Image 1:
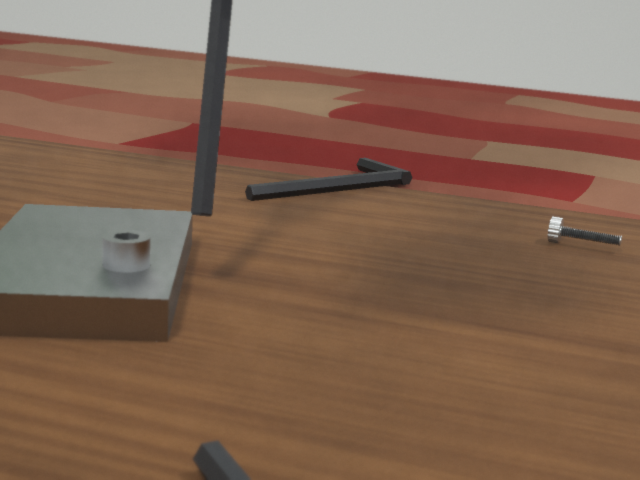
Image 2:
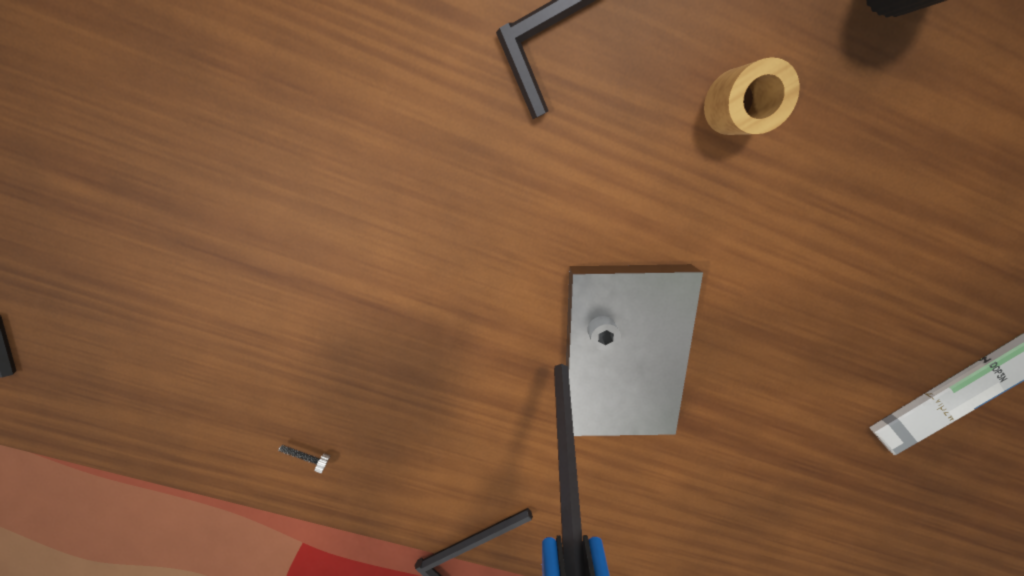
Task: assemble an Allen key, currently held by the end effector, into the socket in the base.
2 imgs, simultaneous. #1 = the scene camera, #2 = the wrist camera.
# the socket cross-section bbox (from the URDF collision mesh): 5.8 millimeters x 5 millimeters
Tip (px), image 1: (201, 215)
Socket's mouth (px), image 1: (126, 236)
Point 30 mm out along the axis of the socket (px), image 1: (127, 92)
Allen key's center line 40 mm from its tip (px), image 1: (218, 35)
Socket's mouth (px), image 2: (606, 337)
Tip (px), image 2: (561, 367)
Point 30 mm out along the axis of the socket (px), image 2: (632, 393)
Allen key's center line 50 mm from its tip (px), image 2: (572, 541)
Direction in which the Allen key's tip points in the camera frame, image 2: [0.04, -0.65, 0.76]
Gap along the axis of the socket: 2.7 mm
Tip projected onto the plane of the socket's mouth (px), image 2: (560, 363)
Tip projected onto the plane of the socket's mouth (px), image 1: (201, 227)
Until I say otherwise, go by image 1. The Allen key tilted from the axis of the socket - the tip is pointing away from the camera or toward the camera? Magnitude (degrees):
Toward, 20°
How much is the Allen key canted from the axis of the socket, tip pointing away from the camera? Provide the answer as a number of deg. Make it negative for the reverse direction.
-20
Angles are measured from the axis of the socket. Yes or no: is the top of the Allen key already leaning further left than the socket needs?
no
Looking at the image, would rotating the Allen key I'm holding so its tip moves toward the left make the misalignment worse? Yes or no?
Yes
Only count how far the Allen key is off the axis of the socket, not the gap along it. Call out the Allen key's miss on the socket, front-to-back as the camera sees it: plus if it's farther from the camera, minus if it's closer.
+8.2 mm
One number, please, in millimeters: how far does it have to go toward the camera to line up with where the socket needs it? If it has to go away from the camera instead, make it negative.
+8.2 mm
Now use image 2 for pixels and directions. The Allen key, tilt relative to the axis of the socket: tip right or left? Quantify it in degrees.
Right, 9°
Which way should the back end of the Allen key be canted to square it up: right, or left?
It should be canted right.
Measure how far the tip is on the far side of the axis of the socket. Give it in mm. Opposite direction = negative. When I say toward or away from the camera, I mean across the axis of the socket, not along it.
4.3
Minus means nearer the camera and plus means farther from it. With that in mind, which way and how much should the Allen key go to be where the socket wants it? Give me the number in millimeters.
-4.3 mm
